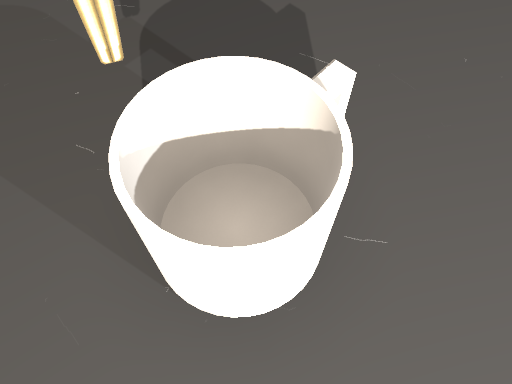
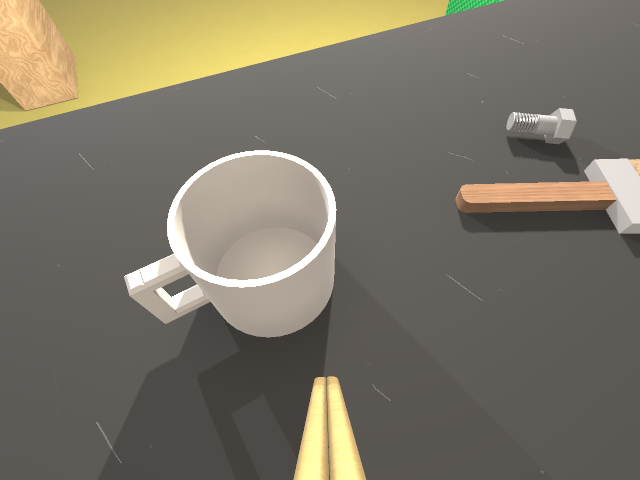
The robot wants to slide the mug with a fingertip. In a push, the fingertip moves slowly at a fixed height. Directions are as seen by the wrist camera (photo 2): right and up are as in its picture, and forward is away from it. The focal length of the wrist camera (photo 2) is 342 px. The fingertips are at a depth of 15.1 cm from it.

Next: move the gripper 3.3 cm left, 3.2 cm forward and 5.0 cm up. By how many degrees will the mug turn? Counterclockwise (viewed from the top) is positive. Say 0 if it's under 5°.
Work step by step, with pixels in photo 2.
The push goes from (326, 380) to (263, 262).
In photo 2, it goes mostly up.
The center of mass is at (257, 258). Projected to the push's height, it's at (250, 239).
The push's line passes through the center of mass.
Pushing up, through the center of mass, slides it with almost no turn.
Answer: 0

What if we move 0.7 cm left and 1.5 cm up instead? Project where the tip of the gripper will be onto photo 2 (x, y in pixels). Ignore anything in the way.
(311, 347)

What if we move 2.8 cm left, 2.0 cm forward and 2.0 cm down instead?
(268, 405)

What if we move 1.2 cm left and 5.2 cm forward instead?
(304, 344)

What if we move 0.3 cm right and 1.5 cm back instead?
(334, 396)

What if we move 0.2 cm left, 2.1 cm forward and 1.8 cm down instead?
(321, 399)

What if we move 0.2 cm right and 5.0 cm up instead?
(330, 266)

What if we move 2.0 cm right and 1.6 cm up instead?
(371, 345)

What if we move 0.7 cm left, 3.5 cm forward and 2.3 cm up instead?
(312, 311)
